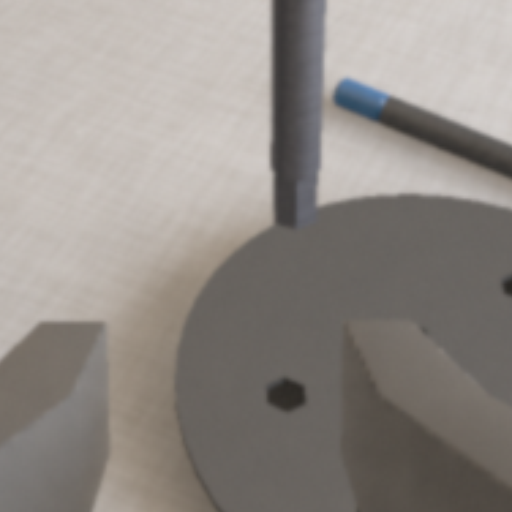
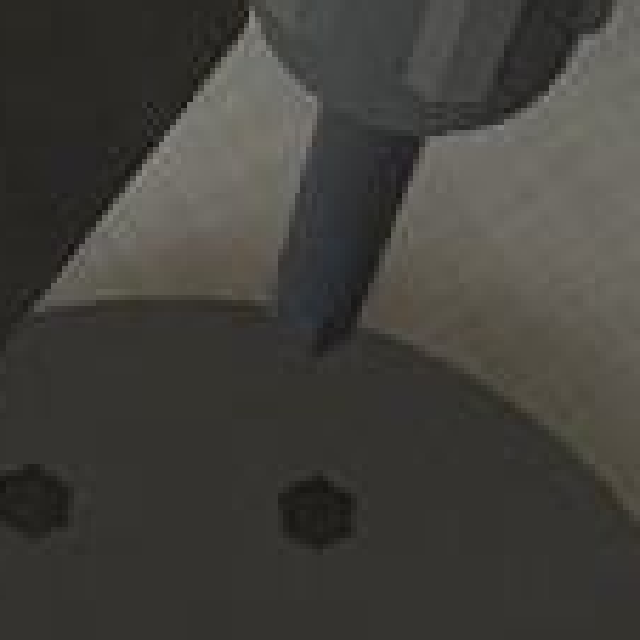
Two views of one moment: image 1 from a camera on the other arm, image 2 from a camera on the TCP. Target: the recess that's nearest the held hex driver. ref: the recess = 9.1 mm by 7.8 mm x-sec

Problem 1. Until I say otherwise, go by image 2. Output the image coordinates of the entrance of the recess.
(317, 512)
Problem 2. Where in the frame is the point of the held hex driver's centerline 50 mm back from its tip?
(393, 61)
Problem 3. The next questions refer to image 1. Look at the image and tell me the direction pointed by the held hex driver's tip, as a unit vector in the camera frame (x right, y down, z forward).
[0.03, 0.79, 0.61]
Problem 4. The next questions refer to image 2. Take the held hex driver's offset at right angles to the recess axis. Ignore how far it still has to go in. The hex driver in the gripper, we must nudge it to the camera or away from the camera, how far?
To the camera, 3.0 mm.
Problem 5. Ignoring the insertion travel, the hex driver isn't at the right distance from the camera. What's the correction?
Bring it closer to the camera.
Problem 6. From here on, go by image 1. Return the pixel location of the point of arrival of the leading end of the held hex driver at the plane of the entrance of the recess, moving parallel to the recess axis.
(269, 396)
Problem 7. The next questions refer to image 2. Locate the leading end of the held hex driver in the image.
(309, 319)
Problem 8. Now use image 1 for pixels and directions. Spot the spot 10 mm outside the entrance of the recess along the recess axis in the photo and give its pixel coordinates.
(291, 362)
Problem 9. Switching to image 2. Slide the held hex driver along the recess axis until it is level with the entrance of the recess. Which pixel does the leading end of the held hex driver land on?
(329, 484)
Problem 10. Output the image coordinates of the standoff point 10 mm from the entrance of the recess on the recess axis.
(313, 485)
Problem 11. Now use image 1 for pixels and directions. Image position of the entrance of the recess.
(286, 394)
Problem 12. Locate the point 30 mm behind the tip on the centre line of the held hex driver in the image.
(297, 55)
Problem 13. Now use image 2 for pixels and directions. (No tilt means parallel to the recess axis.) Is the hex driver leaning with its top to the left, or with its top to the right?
Top to the right
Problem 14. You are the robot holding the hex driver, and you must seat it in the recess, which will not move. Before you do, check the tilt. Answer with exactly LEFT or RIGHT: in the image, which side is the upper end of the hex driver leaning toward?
RIGHT
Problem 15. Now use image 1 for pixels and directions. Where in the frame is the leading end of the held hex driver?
(294, 217)
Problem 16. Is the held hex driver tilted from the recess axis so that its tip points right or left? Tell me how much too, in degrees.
right, 6°
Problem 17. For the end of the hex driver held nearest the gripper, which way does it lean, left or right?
left
